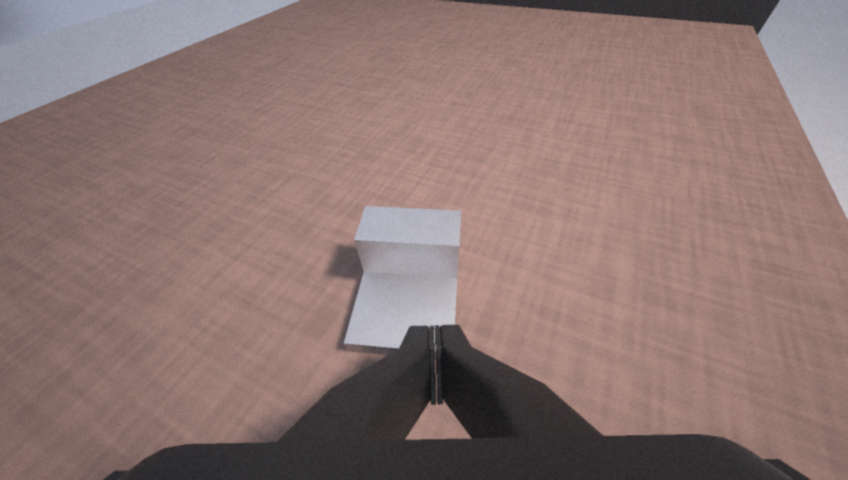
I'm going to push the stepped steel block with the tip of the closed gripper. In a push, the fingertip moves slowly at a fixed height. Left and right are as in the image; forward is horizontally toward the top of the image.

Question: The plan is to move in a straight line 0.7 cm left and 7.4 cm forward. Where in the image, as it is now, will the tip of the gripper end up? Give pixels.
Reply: (420, 225)

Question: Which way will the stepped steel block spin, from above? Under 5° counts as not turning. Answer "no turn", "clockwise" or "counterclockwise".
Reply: counterclockwise
